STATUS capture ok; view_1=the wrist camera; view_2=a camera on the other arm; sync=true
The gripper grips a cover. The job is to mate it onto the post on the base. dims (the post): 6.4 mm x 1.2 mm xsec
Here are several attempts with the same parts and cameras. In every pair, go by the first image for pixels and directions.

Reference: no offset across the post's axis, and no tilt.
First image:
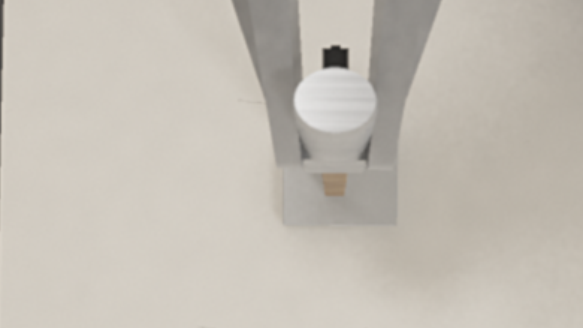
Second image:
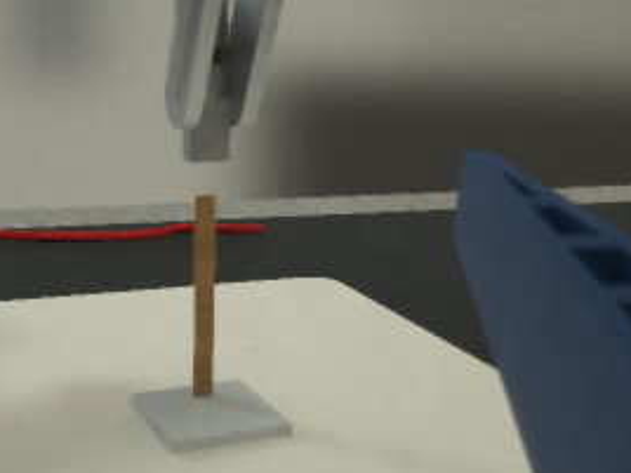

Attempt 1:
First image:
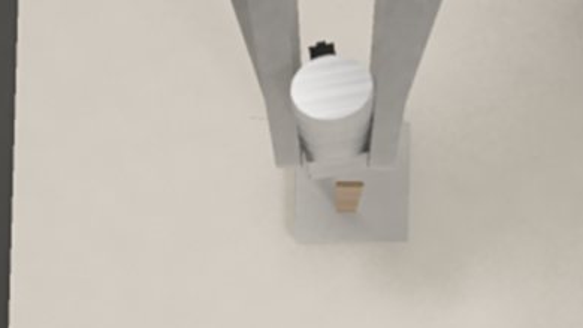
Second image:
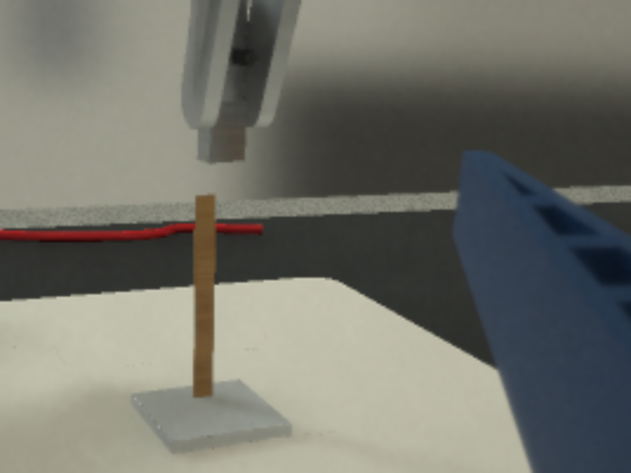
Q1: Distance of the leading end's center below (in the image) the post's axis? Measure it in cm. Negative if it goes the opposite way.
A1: -0.39
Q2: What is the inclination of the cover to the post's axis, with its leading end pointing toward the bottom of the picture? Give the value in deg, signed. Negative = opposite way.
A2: 2
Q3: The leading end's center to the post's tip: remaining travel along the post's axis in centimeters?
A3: 1.03 cm
